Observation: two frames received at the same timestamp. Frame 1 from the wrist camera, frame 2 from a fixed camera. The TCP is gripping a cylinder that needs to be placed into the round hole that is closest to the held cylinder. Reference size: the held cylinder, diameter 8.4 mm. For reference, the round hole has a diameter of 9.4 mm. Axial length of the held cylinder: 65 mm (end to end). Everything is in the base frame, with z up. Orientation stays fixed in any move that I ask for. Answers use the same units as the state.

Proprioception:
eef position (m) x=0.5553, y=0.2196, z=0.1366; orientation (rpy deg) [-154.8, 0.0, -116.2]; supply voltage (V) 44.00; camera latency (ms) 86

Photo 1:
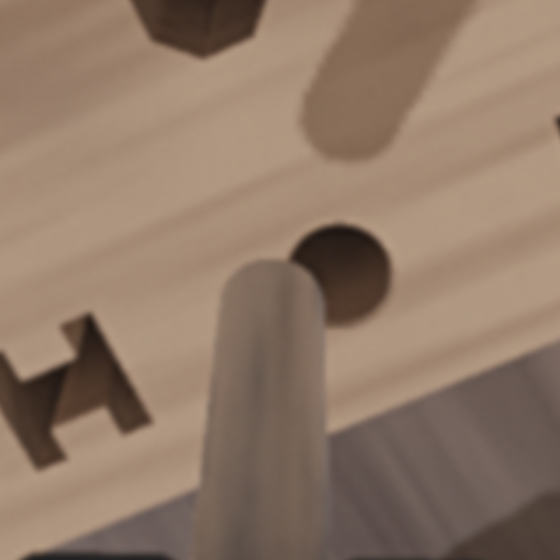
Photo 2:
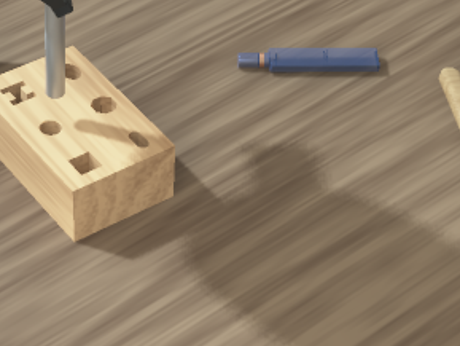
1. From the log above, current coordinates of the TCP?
x=0.5553, y=0.2196, z=0.1366
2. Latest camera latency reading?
86 ms
